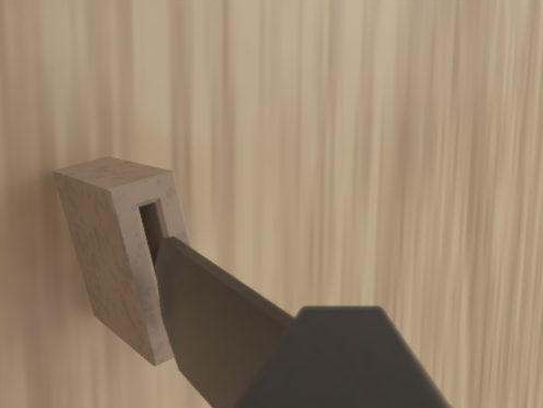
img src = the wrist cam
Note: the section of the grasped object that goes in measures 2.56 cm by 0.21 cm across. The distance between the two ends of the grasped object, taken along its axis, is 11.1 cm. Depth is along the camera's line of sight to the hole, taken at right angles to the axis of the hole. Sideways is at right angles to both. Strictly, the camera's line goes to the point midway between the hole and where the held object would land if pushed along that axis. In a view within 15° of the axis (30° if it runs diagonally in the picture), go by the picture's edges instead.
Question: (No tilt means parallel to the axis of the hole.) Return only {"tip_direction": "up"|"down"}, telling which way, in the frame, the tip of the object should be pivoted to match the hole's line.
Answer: {"tip_direction": "down"}

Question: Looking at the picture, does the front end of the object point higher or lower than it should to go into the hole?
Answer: higher

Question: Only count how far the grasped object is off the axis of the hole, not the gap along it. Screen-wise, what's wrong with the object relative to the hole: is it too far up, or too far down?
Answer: It's too far down on the screen.

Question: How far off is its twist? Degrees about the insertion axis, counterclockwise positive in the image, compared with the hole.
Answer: -5

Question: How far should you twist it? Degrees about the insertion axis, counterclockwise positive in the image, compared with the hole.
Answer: +5

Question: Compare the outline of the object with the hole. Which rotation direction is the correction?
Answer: Counterclockwise
